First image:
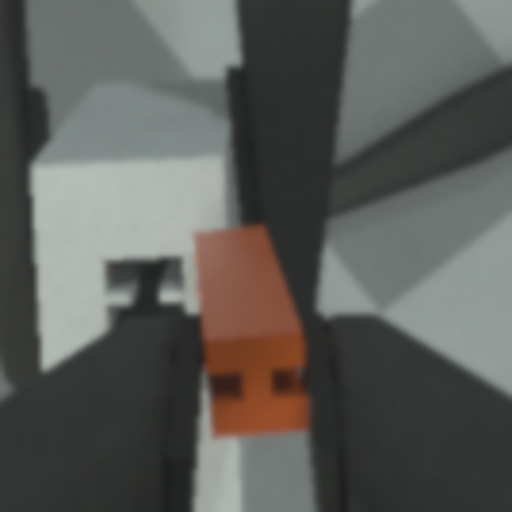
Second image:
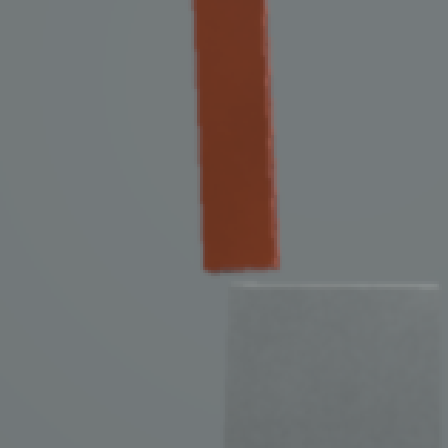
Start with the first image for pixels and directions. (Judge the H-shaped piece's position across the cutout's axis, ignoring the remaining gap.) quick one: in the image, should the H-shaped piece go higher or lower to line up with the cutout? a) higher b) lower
b

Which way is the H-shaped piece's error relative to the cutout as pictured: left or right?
Right

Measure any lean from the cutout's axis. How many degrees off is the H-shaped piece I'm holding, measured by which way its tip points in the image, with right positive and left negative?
-3.6°

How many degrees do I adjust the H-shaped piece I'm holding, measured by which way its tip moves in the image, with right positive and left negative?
3.6°

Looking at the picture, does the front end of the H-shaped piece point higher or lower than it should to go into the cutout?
lower

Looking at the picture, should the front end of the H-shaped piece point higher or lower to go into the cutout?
higher
